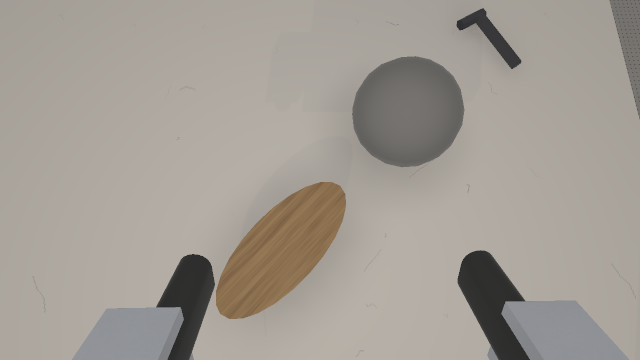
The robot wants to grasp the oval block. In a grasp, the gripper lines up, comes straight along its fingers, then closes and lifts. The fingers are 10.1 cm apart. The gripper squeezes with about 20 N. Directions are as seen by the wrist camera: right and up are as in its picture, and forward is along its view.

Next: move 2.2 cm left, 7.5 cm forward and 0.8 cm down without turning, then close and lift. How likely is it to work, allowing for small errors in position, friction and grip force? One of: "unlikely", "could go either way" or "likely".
likely

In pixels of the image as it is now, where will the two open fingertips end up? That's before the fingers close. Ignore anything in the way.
(216, 252) and (376, 250)

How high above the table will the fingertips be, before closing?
2.2 cm

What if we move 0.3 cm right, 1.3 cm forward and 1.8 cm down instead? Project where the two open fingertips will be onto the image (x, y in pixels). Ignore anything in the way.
(229, 304) and (452, 300)

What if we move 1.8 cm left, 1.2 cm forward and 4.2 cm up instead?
(181, 170) and (407, 169)

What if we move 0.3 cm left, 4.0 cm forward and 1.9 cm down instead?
(232, 287) and (422, 284)

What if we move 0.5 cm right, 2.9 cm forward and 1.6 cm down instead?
(243, 289) and (445, 285)
